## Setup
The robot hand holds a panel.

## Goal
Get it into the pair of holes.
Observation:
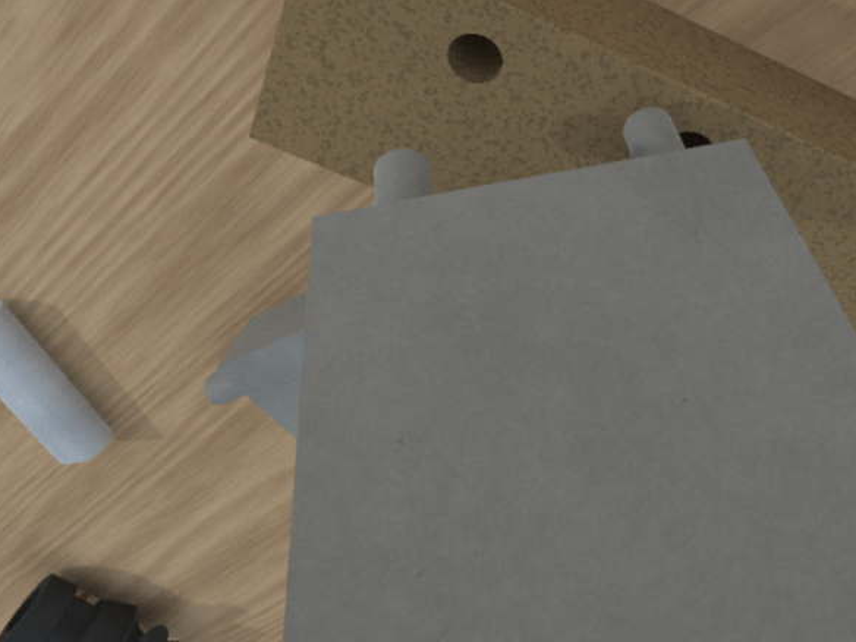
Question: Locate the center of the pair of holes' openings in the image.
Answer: (584, 107)
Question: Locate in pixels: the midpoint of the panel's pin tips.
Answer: (528, 145)
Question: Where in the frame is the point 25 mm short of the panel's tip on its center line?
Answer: (556, 262)
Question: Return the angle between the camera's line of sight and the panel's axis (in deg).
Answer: 40.6
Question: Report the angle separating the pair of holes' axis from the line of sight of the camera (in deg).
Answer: 31.0
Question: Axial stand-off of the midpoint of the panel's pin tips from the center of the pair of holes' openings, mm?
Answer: 9 mm
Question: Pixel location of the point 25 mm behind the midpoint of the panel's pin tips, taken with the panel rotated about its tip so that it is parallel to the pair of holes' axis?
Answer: (491, 247)
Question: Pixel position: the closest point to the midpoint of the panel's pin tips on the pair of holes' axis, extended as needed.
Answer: (577, 134)
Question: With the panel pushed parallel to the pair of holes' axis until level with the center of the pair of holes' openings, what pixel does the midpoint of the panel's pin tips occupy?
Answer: (537, 117)
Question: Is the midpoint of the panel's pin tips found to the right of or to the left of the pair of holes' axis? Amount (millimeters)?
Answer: 7 mm left
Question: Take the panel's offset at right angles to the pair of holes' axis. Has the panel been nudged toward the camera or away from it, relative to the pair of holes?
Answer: Away from it
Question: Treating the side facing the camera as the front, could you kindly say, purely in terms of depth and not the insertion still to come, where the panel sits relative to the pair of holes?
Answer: Behind it
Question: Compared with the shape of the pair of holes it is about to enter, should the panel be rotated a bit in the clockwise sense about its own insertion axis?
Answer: Yes
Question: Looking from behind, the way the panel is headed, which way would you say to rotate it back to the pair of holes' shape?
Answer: Clockwise.
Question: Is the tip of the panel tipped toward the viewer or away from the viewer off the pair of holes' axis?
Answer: toward
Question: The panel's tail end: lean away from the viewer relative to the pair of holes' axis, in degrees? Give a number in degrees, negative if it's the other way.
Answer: 2.0
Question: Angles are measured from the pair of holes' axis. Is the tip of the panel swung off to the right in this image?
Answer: No.
